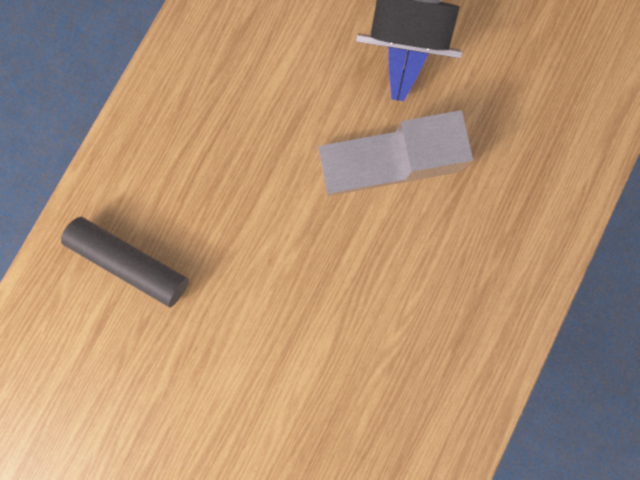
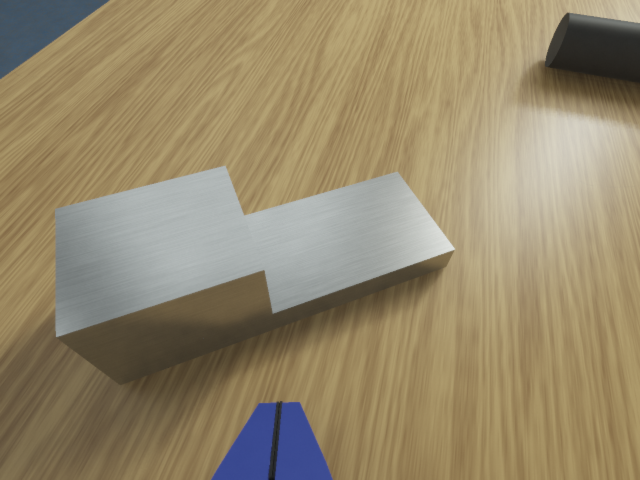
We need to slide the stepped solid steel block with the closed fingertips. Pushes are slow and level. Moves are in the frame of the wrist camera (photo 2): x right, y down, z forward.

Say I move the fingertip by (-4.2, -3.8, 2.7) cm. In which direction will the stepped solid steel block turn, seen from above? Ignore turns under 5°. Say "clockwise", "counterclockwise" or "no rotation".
clockwise

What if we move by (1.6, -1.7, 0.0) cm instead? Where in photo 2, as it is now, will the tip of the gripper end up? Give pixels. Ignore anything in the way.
(329, 363)

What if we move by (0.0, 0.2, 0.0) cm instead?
(280, 422)

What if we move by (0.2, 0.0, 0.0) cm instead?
(286, 417)
